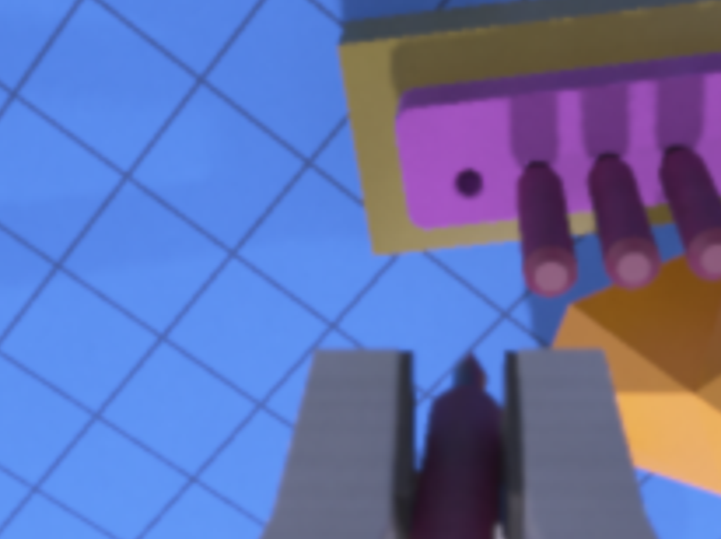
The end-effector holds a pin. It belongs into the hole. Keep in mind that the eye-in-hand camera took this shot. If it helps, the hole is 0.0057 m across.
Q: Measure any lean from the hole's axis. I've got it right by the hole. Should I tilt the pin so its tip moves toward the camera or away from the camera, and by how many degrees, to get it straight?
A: Tip toward the camera, 3.1°
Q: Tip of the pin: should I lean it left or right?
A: Left.
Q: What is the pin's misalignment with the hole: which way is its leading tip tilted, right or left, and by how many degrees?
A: Right, 2.5 degrees
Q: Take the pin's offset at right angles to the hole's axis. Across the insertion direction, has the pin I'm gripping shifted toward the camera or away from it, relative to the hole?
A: It has shifted toward the camera.
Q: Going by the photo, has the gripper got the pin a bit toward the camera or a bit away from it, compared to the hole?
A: A bit toward the camera, 9.0 mm.
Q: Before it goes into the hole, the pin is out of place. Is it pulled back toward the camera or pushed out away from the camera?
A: Pulled back
